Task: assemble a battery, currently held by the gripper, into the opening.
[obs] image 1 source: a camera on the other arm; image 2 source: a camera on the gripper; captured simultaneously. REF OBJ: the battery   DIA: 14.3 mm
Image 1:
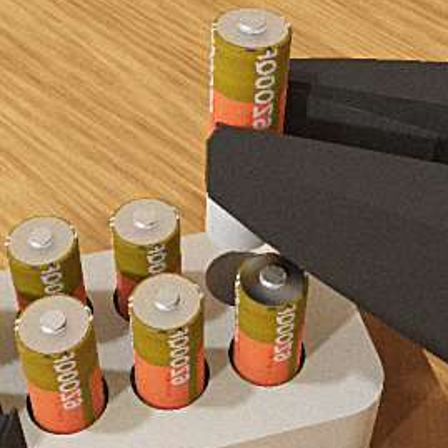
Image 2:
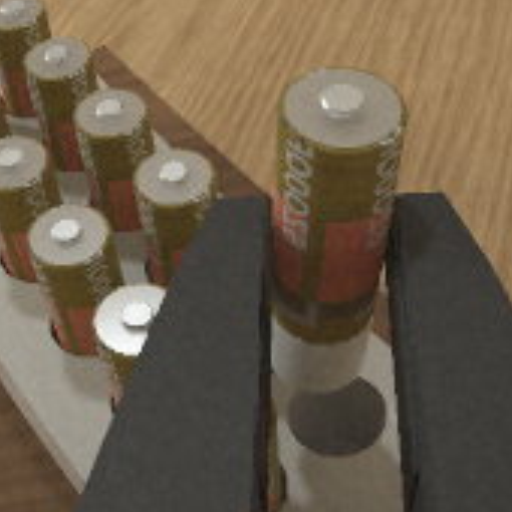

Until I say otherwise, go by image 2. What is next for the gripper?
Tilt the battery's tail end 3.2° left, pivoting on its bottom. Shift the battery 3.4 mm right and 0.8 mm to the far side. Then guide it straight in.

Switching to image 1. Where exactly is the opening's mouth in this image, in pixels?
(241, 277)

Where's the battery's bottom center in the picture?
(239, 228)

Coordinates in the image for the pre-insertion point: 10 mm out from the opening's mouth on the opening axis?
(242, 249)

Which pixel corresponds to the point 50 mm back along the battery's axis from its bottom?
(252, 27)

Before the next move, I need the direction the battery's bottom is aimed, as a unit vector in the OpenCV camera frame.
[-0.06, 0.77, 0.64]

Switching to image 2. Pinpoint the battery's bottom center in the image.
(316, 353)

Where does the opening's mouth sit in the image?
(337, 413)

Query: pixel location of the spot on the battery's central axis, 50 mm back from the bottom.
(342, 106)

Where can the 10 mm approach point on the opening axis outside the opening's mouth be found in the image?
(338, 384)

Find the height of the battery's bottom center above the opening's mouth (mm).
20.6 mm

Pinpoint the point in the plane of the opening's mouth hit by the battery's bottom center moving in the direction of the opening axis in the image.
(316, 417)

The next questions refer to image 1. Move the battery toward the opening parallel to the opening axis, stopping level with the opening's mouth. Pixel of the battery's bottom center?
(237, 289)
